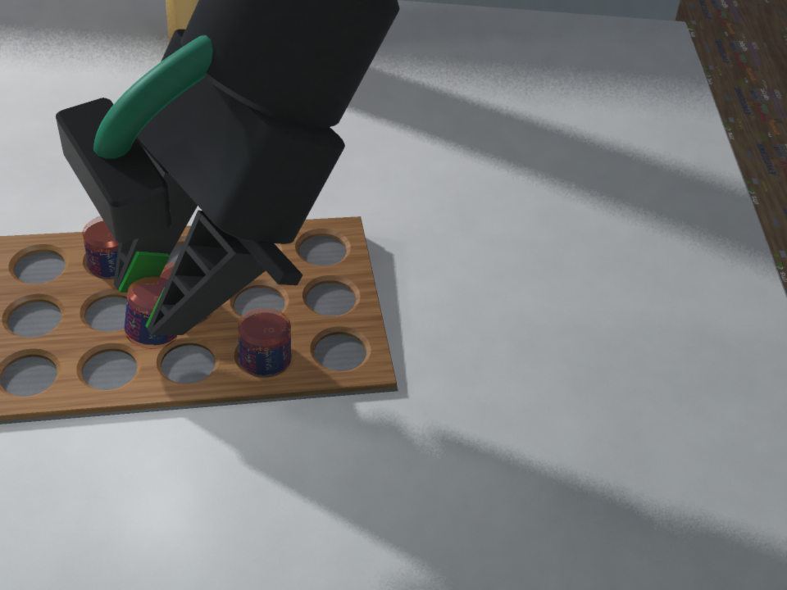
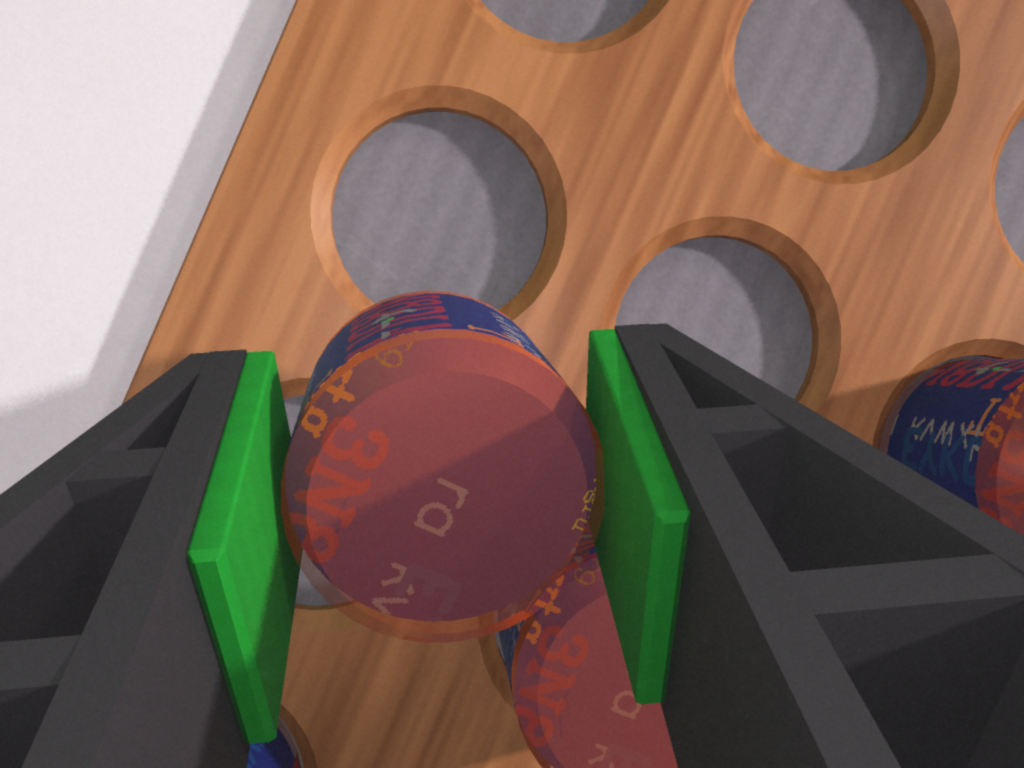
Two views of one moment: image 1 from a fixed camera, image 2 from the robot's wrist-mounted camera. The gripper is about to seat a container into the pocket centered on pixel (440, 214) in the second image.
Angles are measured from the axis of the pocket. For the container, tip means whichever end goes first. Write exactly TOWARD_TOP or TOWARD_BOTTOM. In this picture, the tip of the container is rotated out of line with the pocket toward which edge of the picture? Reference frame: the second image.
TOWARD_TOP
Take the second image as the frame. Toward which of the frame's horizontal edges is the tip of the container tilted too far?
Toward the top edge
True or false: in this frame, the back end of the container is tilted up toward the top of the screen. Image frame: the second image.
False
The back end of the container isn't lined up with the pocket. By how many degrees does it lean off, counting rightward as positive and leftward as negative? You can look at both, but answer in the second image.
+4°
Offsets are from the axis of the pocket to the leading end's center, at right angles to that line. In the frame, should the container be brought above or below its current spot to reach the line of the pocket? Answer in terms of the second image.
Above
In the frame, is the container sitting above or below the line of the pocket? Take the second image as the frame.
Below
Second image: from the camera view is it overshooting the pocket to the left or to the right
to the left
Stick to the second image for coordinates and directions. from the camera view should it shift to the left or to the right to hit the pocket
to the right
